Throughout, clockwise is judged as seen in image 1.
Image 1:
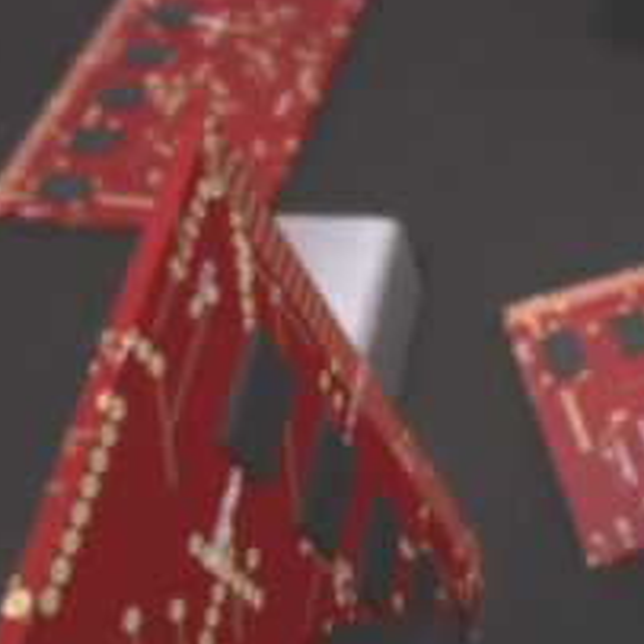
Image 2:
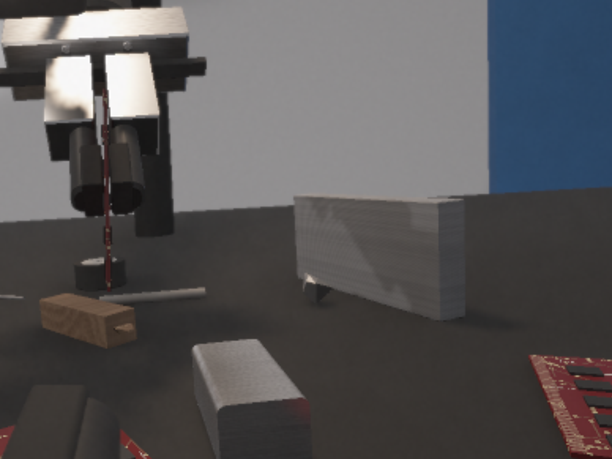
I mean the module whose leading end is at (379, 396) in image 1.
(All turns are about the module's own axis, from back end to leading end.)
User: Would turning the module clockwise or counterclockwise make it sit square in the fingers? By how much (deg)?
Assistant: Clockwise, 3°
